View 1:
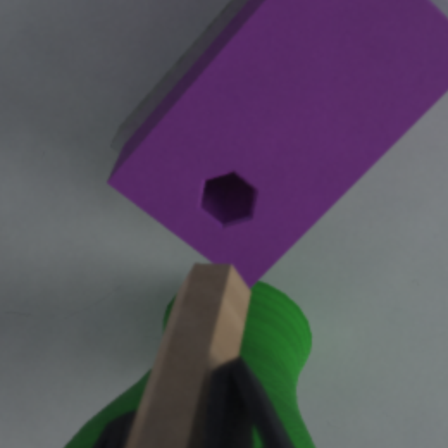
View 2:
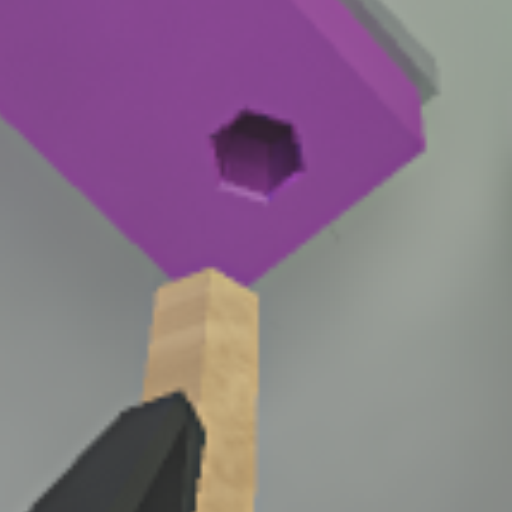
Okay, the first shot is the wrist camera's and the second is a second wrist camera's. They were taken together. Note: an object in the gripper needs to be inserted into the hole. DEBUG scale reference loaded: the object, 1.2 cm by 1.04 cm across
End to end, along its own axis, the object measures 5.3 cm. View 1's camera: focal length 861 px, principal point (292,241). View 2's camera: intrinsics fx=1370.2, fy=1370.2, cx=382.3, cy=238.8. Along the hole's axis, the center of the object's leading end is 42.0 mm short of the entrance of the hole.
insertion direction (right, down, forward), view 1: [-0.02, -0.45, 0.89]
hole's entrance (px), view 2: (256,156)
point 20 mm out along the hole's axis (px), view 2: (245,222)
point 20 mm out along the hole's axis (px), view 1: (222,242)
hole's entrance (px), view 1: (227,199)
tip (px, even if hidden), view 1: (215,288)
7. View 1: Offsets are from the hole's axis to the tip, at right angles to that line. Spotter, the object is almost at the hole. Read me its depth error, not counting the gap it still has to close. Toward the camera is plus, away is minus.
+3 mm
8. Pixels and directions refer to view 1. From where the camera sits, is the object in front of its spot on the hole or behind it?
in front
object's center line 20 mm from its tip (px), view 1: (195,362)
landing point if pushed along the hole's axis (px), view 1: (227,188)
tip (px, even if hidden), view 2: (206,312)
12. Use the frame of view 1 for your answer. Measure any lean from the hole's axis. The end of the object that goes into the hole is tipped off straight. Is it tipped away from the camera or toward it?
toward
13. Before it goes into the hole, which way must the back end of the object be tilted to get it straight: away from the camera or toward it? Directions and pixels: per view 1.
The back end must be tilted 4° toward the camera.
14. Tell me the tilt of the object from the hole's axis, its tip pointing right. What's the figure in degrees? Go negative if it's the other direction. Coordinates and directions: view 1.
+4
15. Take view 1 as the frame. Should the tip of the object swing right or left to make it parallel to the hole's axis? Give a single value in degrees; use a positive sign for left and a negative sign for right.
+4
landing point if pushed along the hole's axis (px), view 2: (236,153)
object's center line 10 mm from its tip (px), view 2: (202,370)
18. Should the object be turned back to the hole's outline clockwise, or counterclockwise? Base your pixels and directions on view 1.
counterclockwise
